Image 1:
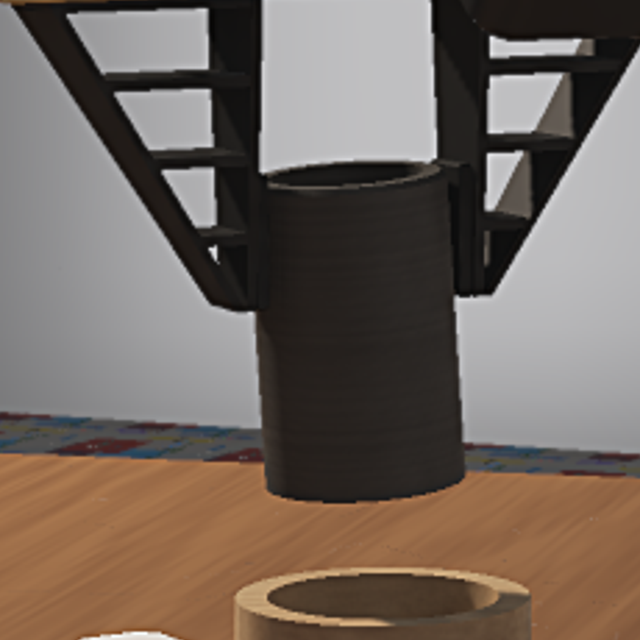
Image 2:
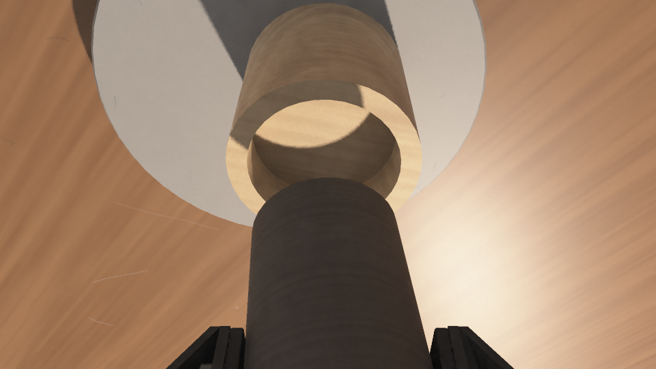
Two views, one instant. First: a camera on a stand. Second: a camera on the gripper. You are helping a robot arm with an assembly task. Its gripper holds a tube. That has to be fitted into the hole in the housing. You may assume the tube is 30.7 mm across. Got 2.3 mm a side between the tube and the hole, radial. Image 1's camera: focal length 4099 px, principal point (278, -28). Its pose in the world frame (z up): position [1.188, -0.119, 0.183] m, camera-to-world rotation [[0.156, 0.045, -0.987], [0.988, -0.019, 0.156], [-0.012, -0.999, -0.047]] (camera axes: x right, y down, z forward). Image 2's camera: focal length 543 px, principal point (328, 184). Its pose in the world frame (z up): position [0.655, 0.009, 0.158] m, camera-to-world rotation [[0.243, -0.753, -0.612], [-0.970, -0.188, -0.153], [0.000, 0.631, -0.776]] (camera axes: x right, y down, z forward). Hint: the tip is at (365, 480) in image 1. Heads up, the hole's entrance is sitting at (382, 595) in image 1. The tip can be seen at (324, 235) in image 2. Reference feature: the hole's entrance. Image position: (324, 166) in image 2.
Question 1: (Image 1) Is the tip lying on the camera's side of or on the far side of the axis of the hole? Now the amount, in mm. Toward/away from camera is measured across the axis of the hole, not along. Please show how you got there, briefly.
Image 1: tip at (365, 480), hole at (382, 595)
Image 2: tip at (324, 235), hole at (324, 166)
Let g be the gap along the axis, d the offset away from image 1's camera, and s the offset to the right in image 1
s ≈ -2.4 mm
In image 1 it looks 17.5 mm out along the axis: 0.98 g + 0.2 d = 17.5
In image 2 it looks 14.4 mm out along the axis: 0.61 g + 0.73 d - 0.32 s = 14.4
Solving: g = 16.9 mm, d = 4.5 mm
So: 4.5 mm to the far side

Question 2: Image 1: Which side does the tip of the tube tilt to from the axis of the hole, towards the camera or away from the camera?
away

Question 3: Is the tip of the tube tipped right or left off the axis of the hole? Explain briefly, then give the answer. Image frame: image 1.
Tip at (365, 480)
30 mm back along its center line: (353, 286)
If it were straight, that would be at (363, 284)
The difference has a component of 10.6 px left
At about 6.58 px/mm, that's 10.6 / 6.58 = 1.6 mm
Its rear end leans asin(1.6 / 30) = 3° that way, so its tip points right
So: right
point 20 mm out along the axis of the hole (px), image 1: (381, 464)
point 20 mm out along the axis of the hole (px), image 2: (323, 227)
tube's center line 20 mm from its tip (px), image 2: (331, 310)
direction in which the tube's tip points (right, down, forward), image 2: [-0.07, -0.61, 0.79]
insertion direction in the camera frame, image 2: [0.00, -0.63, 0.78]
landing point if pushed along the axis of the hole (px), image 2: (325, 184)
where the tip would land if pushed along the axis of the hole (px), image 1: (366, 589)
